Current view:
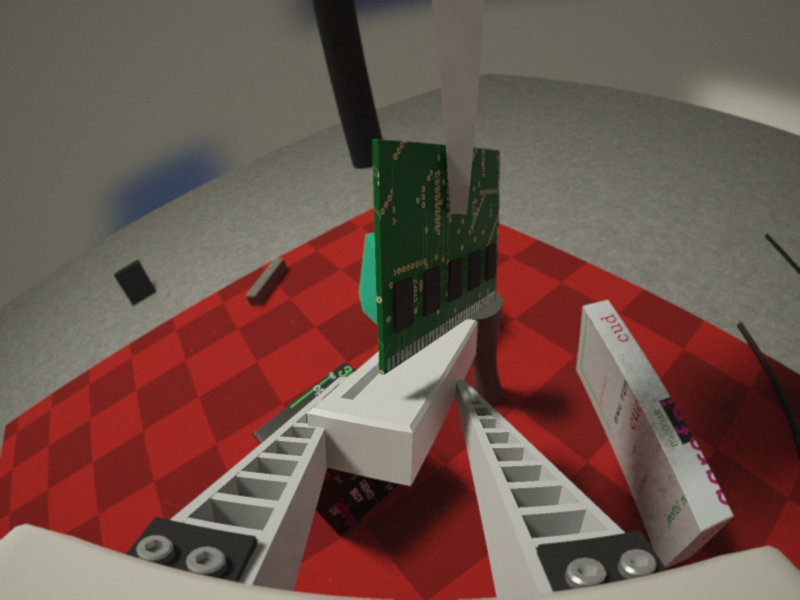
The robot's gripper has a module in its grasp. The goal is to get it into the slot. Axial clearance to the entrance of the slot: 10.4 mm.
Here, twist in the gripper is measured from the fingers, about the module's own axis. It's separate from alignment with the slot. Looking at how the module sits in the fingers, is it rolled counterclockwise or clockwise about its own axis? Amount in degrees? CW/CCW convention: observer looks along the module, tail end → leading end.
Clockwise, 27°

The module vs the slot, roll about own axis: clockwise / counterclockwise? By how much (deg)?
Clockwise, 16°

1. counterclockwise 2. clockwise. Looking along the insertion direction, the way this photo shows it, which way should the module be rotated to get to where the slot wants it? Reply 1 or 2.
1
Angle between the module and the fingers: 5°

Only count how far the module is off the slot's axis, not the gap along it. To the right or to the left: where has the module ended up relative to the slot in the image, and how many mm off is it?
To the right, 17.9 mm

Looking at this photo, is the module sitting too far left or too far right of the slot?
It's sitting too far right.
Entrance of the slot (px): (393, 353)
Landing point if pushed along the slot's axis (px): (448, 360)

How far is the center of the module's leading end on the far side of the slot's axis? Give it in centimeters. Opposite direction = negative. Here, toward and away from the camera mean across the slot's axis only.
-0.53

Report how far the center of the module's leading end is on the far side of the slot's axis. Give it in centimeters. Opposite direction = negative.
-0.53
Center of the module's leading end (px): (450, 329)

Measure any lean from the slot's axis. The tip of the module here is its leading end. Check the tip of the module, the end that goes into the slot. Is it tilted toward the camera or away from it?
Away from it

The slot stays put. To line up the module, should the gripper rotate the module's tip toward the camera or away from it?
Rotate the tip 5° toward the camera.

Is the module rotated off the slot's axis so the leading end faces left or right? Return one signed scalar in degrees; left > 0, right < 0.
-1
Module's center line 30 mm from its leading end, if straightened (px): (453, 232)
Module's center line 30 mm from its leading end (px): (452, 232)
